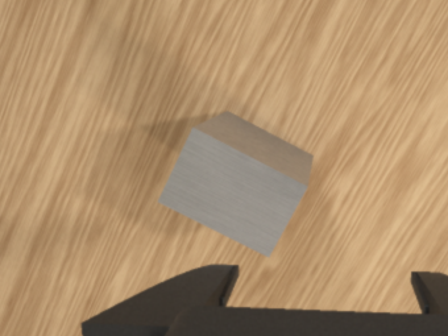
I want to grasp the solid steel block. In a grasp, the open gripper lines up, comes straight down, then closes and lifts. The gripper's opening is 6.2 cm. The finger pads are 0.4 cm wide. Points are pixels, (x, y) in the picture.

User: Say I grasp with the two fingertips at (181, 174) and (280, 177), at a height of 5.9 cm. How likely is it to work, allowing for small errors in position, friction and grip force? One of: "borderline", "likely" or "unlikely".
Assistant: unlikely
